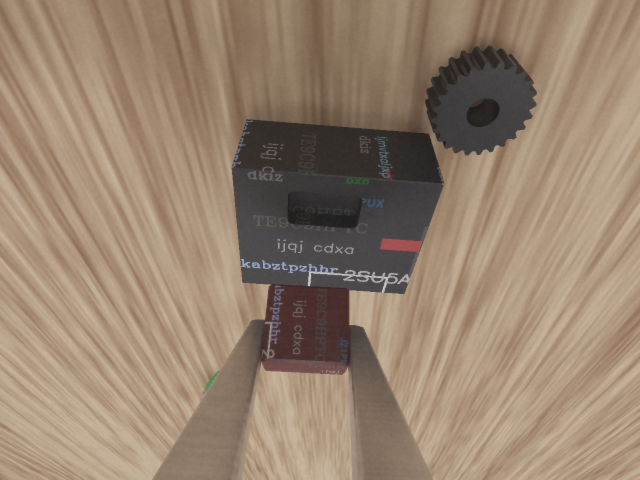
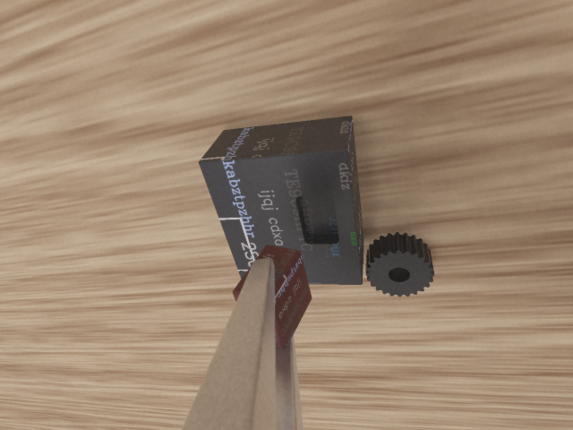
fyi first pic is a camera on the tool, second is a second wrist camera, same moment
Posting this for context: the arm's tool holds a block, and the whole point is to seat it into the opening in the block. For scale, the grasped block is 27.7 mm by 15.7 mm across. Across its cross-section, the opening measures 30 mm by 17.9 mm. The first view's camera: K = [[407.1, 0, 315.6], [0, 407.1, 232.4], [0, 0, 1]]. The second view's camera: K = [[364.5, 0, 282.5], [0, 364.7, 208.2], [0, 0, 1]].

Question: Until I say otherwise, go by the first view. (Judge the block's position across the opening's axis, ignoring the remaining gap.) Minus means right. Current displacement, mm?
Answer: 4.3 mm

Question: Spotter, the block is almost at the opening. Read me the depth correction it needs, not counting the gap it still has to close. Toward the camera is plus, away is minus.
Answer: +5.9 mm

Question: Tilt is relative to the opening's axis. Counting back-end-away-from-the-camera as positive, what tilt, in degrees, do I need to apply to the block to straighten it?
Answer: -15 degrees

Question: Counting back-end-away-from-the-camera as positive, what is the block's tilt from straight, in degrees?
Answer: 15 degrees

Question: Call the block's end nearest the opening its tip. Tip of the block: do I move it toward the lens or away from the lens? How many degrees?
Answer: Away from the lens, 15°
